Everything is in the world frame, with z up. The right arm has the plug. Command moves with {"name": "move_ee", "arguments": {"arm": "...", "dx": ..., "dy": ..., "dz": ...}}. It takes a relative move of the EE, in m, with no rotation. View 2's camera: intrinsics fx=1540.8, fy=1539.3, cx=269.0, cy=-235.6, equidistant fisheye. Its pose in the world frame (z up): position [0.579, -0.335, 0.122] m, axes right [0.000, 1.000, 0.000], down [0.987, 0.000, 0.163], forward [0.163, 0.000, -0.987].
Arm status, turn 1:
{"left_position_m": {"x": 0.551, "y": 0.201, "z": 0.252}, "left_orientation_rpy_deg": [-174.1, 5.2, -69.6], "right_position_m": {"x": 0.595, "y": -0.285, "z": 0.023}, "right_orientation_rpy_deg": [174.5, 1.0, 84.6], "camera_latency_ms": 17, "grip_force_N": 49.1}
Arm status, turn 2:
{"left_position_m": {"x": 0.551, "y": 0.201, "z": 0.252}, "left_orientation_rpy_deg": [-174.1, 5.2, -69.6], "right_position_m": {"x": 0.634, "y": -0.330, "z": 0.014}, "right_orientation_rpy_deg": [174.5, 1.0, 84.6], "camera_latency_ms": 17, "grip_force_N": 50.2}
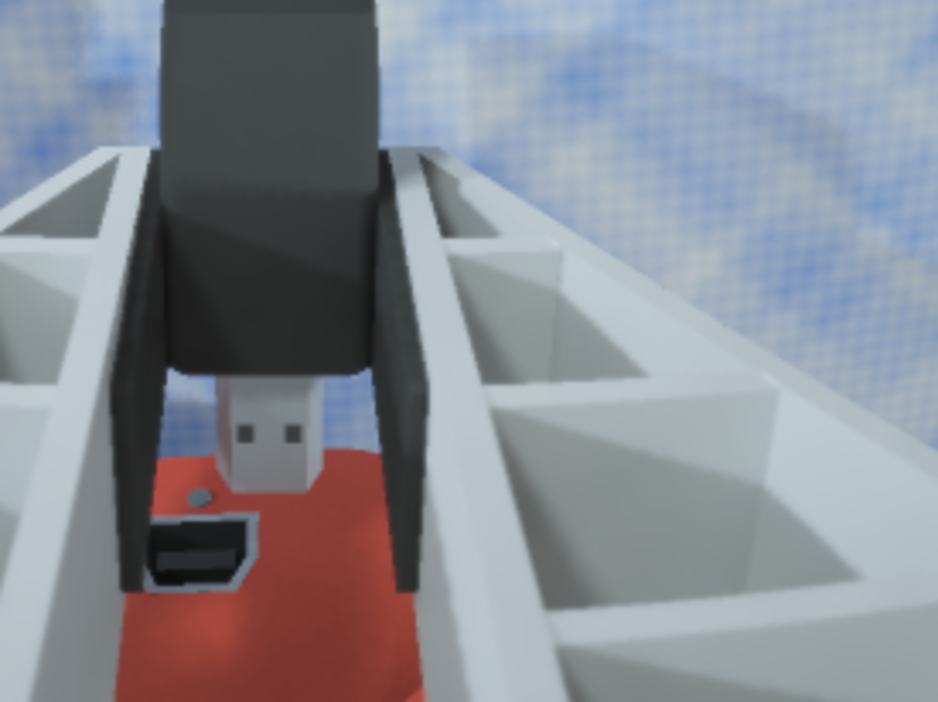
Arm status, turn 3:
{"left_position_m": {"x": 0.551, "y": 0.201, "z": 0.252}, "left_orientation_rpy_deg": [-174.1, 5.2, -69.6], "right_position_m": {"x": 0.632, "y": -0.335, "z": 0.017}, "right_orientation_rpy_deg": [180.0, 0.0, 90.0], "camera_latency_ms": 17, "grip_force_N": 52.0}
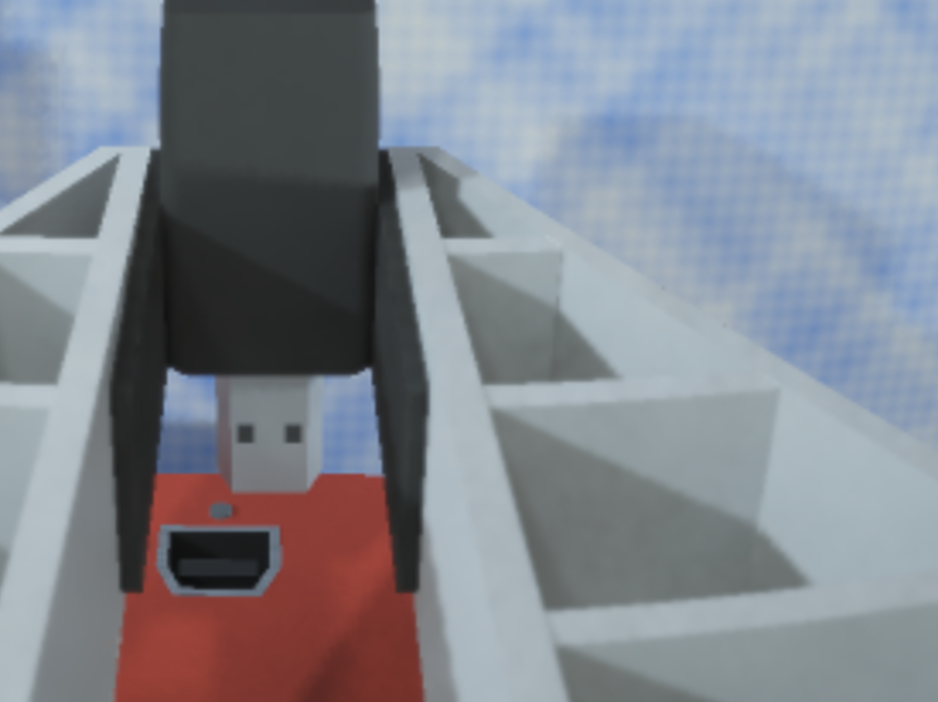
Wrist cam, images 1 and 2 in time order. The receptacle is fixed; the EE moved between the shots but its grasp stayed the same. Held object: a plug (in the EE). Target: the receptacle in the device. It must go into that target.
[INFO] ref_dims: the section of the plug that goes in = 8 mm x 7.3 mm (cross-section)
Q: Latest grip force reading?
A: 52.0 N
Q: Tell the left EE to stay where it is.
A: {"name": "move_ee", "arguments": {"arm": "left", "dx": 0.000, "dy": 0.000, "dz": 0.000}}
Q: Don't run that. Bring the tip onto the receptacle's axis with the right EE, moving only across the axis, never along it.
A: {"name": "move_ee", "arguments": {"arm": "right", "dx": 0.000, "dy": -0.004, "dz": -0.002}}
